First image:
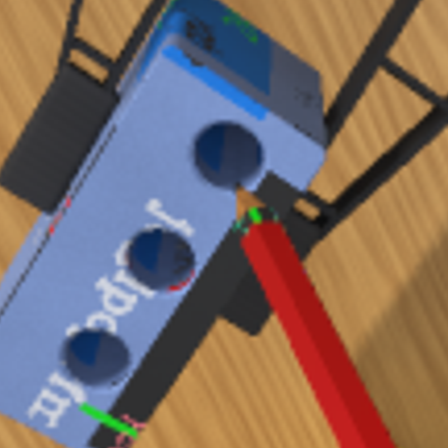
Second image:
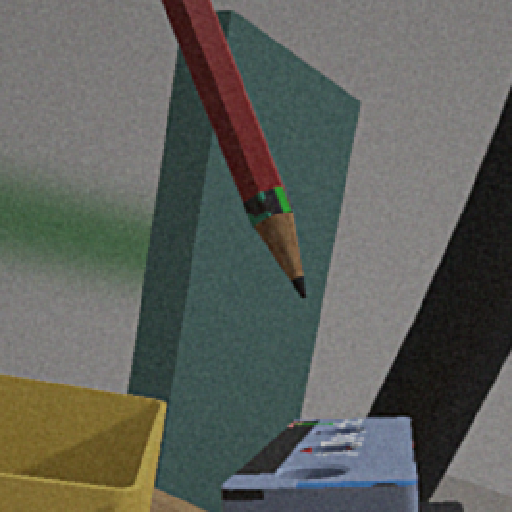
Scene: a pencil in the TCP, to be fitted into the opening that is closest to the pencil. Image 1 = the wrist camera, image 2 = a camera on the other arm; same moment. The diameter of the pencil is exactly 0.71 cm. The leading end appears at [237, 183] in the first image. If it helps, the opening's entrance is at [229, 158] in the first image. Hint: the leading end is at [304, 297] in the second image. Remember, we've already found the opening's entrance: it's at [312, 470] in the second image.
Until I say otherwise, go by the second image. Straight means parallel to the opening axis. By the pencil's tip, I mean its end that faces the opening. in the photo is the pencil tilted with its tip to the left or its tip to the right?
right
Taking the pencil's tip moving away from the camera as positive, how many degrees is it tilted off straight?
-5°
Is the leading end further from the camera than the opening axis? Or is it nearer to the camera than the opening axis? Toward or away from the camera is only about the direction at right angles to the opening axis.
Nearer
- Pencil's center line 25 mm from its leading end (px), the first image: [284, 278]
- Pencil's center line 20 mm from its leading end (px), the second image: [252, 166]
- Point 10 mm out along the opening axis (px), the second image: [309, 410]
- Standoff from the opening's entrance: 2.76 cm
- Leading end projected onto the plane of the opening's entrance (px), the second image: [312, 478]
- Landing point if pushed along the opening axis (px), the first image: [242, 129]
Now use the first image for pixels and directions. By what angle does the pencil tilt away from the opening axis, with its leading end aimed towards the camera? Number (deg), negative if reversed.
10
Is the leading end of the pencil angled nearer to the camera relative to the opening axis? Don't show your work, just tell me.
Yes
